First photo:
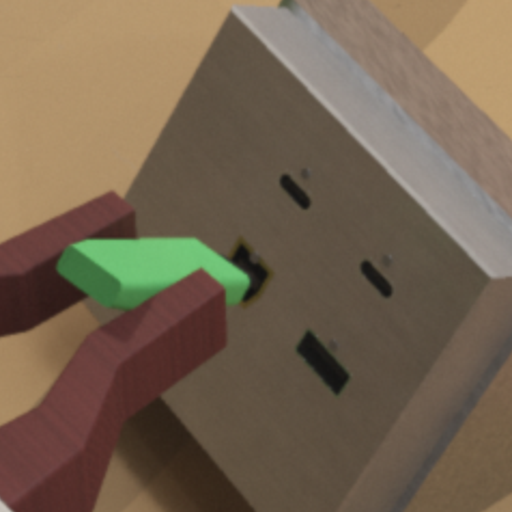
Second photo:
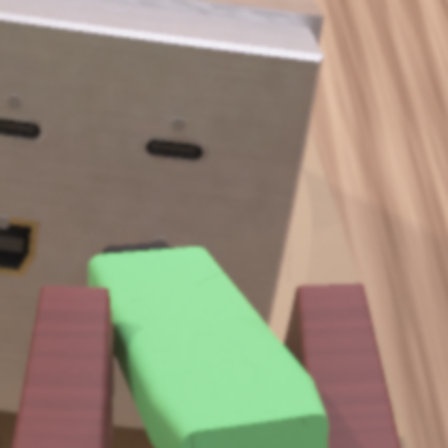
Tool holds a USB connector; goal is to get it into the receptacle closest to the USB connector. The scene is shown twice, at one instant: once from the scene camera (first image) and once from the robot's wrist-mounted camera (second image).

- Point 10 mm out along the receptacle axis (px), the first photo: (339, 281)
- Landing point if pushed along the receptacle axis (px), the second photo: (140, 150)
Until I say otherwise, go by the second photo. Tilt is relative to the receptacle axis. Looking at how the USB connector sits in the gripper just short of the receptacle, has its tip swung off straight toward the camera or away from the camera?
Its tip has swung 9° away from the camera.
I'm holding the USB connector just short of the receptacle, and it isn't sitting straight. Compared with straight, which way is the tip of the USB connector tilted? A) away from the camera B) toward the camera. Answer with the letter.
A
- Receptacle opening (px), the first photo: (376, 278)
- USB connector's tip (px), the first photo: (234, 270)
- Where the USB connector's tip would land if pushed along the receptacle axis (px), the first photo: (357, 264)
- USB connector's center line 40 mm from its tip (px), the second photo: (230, 408)
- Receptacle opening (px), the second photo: (174, 149)
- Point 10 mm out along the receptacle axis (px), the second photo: (175, 177)
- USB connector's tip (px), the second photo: (135, 253)
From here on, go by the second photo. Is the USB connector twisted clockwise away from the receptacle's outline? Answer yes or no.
No
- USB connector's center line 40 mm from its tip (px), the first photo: (112, 275)
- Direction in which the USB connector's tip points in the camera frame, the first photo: [0.49, 0.02, 0.87]
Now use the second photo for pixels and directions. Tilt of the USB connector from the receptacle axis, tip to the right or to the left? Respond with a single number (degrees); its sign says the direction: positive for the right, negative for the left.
-12
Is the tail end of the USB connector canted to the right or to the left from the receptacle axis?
Right
